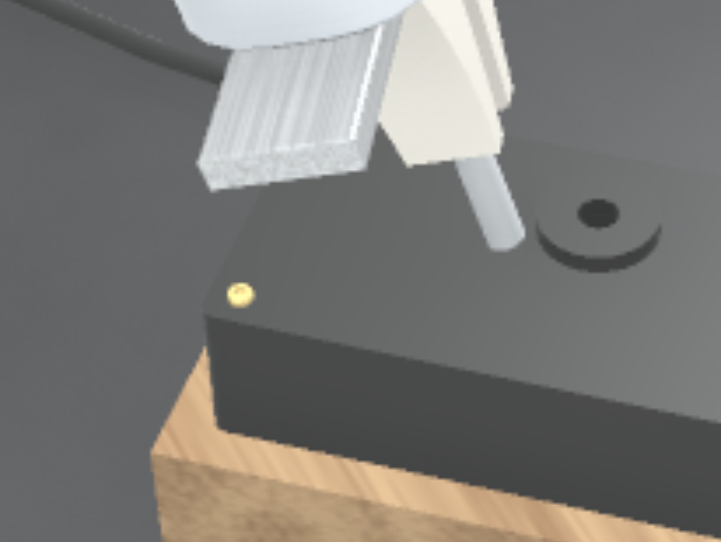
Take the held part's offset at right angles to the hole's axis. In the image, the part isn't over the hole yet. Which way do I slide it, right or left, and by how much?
Right, 15.1 mm
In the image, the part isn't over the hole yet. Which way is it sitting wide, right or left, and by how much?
Left, 15.1 mm
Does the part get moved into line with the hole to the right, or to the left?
right
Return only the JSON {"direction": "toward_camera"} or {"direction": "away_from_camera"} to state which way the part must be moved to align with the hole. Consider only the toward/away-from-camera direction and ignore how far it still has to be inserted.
{"direction": "away_from_camera"}
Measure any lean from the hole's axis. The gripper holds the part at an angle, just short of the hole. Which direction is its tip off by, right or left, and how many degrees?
Right, 16.9 degrees
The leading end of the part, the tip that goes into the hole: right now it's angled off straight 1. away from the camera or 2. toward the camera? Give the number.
2
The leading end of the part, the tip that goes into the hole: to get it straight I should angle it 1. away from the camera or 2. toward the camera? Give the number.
1
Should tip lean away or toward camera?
away
